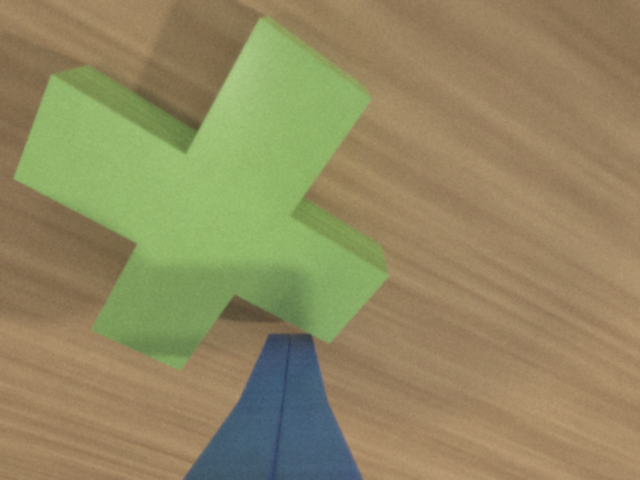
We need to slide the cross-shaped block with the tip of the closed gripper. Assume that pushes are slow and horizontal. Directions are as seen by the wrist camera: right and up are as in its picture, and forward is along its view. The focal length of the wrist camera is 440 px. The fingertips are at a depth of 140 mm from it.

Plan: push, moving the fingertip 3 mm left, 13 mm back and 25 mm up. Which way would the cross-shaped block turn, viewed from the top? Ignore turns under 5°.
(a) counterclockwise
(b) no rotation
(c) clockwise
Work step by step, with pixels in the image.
The push goes from (290, 339) to (276, 262).
In the image, it goes mostly up.
The center of mass is at (219, 215).
The push's line passes right of the center of mass.
Pushing up, right of the center of mass, turns it counterclockwise.
Answer: a

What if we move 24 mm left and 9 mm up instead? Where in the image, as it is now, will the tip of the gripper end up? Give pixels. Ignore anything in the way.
(214, 310)

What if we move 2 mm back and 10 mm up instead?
(290, 309)
